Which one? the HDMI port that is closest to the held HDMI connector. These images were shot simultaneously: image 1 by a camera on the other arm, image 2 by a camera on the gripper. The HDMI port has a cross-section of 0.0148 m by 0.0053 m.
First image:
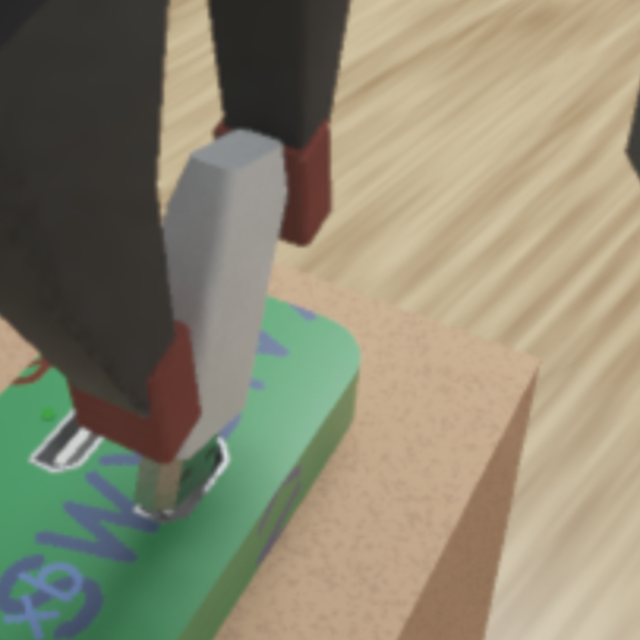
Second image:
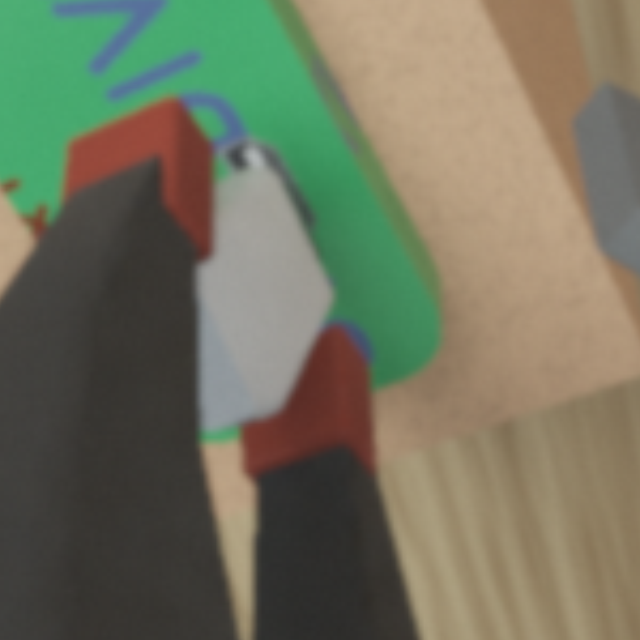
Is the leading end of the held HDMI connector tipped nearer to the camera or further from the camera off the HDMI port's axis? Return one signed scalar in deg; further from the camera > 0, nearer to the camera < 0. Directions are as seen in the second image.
14.2

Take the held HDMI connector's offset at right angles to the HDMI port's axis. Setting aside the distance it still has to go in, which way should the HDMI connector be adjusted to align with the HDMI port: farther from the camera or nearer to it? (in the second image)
Nearer

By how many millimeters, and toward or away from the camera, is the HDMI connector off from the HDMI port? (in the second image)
2.6 mm away from the camera.

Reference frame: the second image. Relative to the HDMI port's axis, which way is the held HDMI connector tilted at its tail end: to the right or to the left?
left

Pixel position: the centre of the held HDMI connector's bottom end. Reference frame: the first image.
x=177, y=485

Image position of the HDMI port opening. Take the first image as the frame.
x=187, y=478

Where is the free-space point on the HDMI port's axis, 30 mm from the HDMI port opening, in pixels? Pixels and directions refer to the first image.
x=189, y=294

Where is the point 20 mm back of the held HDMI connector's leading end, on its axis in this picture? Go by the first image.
x=202, y=341

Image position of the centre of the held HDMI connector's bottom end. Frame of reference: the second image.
x=287, y=223

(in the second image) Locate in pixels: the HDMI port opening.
x=272, y=193

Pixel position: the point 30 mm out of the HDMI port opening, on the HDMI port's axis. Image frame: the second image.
x=252, y=344

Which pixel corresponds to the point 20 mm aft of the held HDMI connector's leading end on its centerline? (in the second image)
x=252, y=276

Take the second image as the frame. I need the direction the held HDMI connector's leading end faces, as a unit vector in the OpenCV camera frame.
[0.23, -0.32, 0.92]

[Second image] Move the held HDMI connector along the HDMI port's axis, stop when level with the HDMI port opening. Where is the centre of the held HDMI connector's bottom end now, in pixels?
x=288, y=213

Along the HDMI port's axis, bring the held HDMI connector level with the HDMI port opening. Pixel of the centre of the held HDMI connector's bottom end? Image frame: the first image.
x=177, y=497

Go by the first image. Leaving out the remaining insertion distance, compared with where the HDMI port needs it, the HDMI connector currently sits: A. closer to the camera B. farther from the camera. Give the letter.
A

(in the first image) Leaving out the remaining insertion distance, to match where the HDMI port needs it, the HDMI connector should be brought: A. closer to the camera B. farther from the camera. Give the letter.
B
